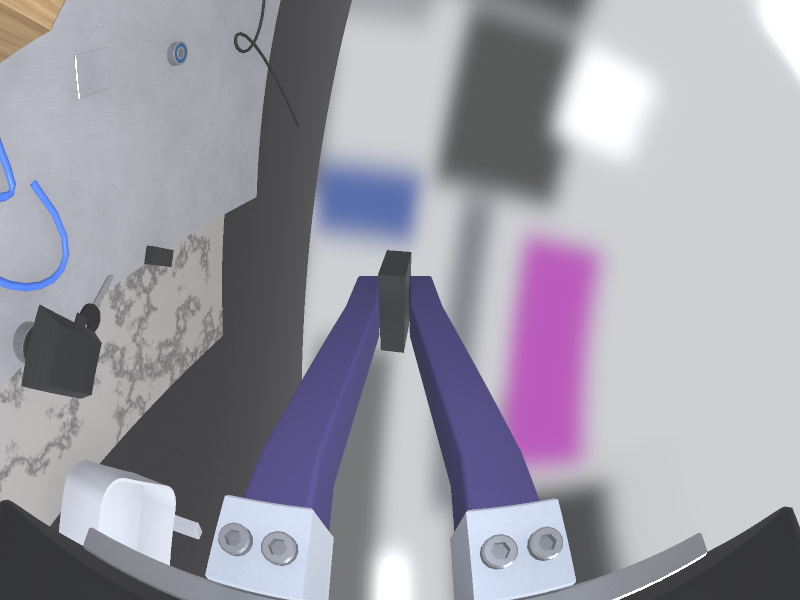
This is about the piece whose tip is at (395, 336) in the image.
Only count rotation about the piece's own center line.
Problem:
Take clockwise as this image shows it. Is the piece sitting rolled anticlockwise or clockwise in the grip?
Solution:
Clockwise
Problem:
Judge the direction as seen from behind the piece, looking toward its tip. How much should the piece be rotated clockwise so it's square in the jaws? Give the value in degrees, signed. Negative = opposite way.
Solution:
-8
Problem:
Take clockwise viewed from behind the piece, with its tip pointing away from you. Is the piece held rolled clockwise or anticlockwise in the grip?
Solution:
Clockwise
